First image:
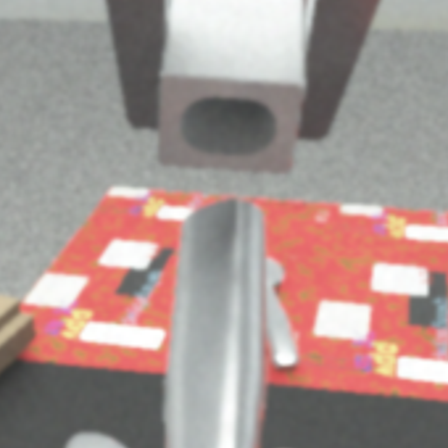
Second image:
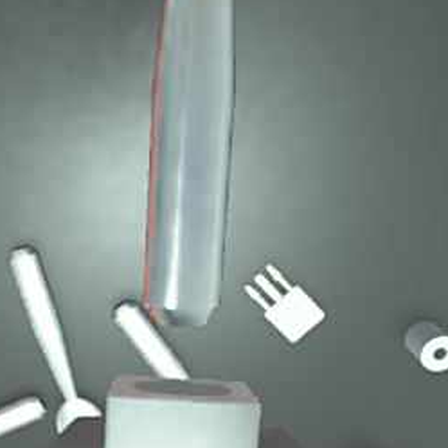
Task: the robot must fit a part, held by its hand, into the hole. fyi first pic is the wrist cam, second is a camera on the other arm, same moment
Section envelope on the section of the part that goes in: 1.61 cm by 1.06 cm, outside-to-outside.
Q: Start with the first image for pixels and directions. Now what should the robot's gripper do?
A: Swing the part's tail end 6 degrees away from the camera, pivoting on its leading end. Turn it 23 degrees clockwise, as seen from its tail end. Move the part 11.8 mm towards the camera. Then guide it straight in.
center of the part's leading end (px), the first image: (223, 213)
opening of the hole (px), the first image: (228, 127)
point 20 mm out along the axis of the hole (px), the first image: (224, 196)
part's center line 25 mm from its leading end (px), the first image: (219, 299)
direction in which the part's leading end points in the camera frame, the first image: [0.09, -0.71, 0.70]
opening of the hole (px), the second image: (181, 387)
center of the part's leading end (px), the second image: (181, 323)
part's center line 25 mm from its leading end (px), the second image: (188, 197)
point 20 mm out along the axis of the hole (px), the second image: (188, 279)
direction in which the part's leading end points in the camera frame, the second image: [-0.04, 0.98, 0.19]
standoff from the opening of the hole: 10.9 mm
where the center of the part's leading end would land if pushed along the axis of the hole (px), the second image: (178, 376)
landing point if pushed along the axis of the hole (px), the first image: (225, 177)

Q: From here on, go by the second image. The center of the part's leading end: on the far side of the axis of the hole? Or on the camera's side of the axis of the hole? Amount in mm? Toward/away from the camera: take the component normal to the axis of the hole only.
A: 11.7 mm to the far side

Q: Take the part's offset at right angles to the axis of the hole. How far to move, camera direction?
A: 11.7 mm toward the camera.
